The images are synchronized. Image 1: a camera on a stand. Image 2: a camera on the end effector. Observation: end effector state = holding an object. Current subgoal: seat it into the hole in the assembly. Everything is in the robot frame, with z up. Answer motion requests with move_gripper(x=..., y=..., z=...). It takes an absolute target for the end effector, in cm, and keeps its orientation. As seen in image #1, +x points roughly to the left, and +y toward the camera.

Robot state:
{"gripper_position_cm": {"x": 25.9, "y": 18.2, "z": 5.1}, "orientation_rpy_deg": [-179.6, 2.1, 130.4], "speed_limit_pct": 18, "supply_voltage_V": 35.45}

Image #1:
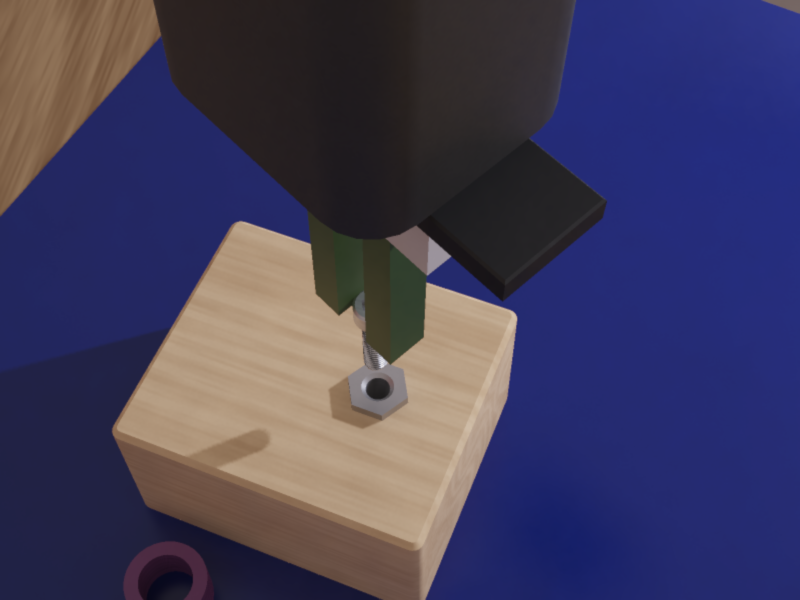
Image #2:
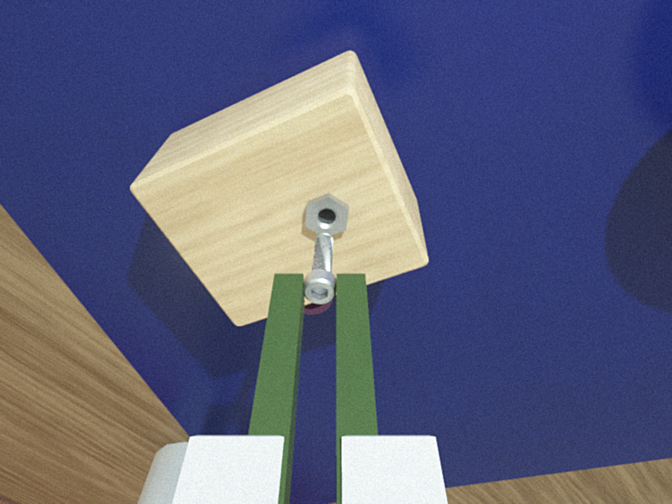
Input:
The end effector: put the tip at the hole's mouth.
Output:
move_gripper(x=25.9, y=18.2, z=3.7)
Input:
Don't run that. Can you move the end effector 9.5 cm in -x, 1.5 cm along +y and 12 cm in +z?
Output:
move_gripper(x=16.4, y=19.7, z=17.1)
